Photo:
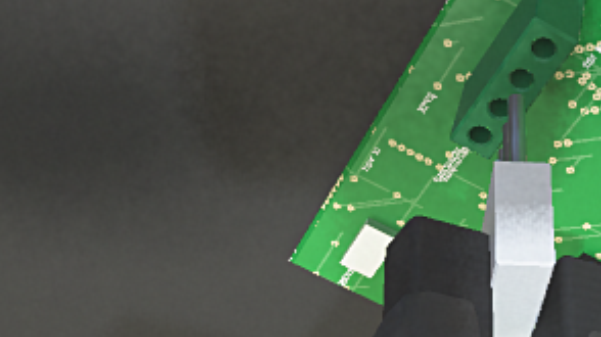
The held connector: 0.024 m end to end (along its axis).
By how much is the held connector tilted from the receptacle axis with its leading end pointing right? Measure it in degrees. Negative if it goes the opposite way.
-11

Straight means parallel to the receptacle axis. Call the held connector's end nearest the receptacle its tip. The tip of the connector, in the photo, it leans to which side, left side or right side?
left

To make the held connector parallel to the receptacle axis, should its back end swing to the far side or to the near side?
near side

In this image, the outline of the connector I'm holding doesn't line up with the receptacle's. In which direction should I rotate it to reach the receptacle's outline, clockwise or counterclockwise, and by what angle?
Clockwise, 22°.

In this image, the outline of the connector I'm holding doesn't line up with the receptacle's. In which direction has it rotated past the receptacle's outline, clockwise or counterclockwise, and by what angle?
Counterclockwise, 22°.

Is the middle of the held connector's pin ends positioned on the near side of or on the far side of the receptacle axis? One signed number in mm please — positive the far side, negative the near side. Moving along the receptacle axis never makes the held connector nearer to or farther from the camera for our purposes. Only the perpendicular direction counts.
+5

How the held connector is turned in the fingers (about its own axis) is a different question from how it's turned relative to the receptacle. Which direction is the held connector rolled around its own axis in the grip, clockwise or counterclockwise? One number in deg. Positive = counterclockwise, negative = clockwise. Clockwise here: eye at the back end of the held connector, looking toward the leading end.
+22
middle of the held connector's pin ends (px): (508, 139)
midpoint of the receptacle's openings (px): (510, 95)
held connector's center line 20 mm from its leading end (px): (511, 282)
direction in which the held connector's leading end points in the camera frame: [0.01, -0.89, 0.46]
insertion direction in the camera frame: [0.19, -0.74, 0.64]
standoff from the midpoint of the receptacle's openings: 2 mm
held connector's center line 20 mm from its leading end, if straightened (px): (482, 255)
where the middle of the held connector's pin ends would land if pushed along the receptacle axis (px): (510, 129)
